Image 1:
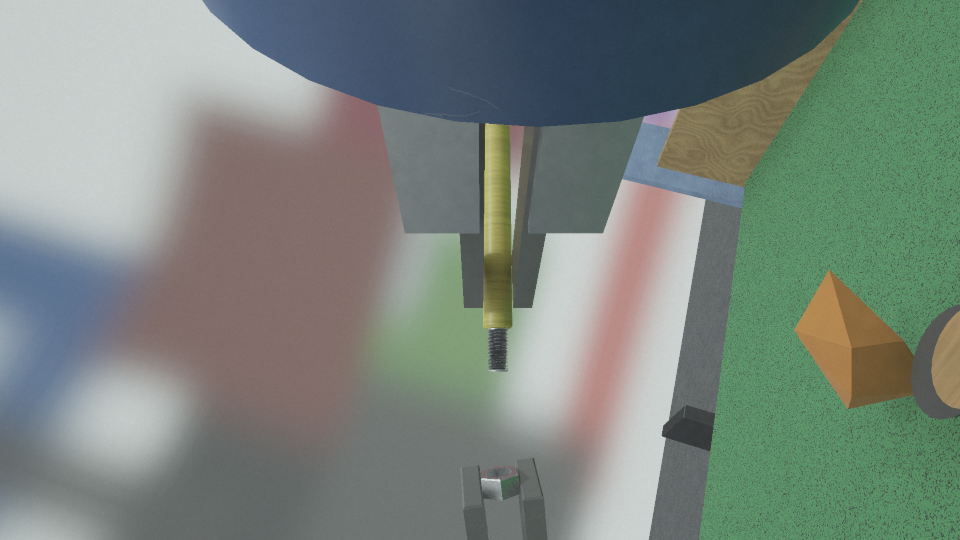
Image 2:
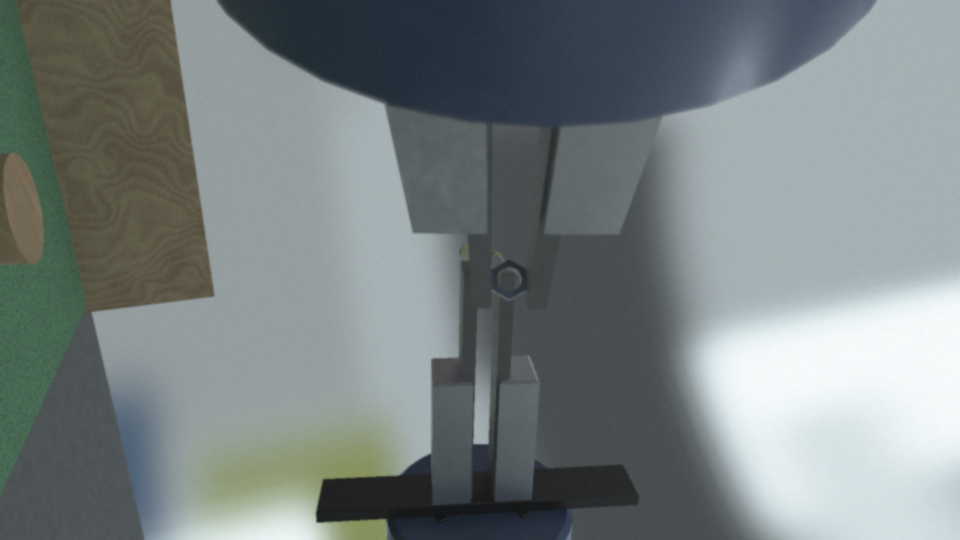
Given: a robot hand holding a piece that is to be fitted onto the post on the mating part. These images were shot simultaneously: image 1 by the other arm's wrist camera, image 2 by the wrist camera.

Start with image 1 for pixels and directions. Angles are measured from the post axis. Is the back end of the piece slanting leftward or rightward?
It slants rightward.

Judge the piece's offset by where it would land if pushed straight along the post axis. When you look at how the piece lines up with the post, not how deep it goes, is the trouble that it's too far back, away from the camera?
No

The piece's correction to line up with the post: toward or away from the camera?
Away

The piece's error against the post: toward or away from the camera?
Toward

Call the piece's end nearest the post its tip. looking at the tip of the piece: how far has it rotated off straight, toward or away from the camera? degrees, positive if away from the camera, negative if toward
-13°

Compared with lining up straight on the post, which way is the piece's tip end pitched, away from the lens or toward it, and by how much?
Toward the lens, 13°

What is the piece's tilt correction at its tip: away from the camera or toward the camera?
The tip needs 13° away from the camera.
